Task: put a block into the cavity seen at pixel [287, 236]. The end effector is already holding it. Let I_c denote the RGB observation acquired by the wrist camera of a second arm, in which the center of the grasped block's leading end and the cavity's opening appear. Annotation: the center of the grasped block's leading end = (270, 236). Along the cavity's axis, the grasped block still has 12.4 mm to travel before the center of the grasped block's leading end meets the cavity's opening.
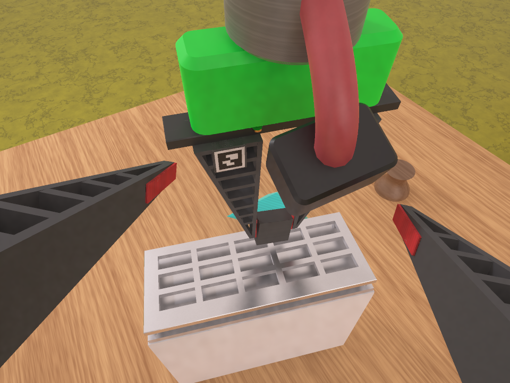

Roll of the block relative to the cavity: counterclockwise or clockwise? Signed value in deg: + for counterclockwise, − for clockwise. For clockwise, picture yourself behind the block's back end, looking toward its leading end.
2
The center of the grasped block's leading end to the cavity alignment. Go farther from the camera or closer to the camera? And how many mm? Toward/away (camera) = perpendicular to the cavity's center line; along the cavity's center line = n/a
farther, 11 mm
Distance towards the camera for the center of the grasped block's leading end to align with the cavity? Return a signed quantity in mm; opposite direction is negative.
-11
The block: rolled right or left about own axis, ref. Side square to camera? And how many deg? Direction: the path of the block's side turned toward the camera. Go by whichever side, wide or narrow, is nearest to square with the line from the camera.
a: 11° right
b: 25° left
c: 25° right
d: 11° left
c
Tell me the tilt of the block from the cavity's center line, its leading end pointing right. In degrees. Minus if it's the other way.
-7
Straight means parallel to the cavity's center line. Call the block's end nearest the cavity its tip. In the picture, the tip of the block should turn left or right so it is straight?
right
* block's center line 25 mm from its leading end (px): (274, 216)
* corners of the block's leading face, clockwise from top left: (252, 233), (283, 228), (288, 240), (256, 245)
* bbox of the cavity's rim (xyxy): [270, 227, 305, 245]
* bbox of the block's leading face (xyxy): [252, 228, 288, 245]
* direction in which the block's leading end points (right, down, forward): [-0.09, 0.71, 0.70]
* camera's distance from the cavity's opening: 29.5 cm
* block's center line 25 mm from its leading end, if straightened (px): (270, 216)
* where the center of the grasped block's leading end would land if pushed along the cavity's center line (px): (270, 246)
